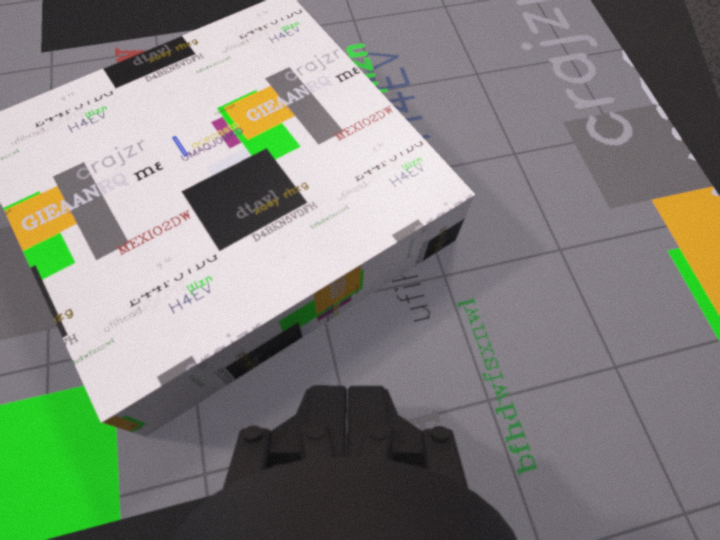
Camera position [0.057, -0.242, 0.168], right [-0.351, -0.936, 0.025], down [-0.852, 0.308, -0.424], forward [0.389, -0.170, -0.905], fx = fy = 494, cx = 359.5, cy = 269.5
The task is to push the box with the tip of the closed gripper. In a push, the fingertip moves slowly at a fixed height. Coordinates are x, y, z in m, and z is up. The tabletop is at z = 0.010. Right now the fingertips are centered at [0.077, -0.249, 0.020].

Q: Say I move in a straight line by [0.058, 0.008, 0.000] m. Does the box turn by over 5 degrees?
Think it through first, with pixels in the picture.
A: The push goes from [347, 418] to [265, 259].
In the picture, it goes mostly up.
The center of mass is at [225, 186]. Projected to the push's height, it's at [228, 195].
The push's line passes through the center of mass.
Pushing up, through the center of mass, slides it with almost no turn.
Answer: No

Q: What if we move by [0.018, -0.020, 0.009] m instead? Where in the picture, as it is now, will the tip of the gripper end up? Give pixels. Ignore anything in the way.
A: [389, 328]

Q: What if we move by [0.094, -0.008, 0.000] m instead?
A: [281, 161]

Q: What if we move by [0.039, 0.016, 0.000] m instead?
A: [258, 317]
